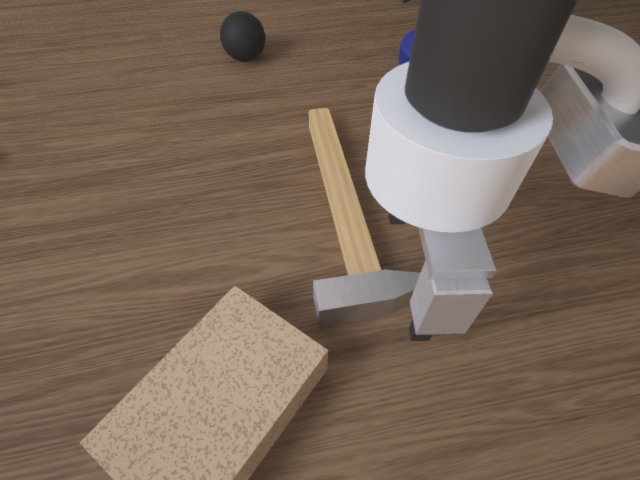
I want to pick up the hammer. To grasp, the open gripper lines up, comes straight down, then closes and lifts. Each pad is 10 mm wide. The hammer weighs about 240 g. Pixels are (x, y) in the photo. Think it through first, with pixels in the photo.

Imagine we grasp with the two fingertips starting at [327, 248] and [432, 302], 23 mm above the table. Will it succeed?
Way in: clear.
Between the pads: nothing. They close 3 mm short of it.
Answer: No
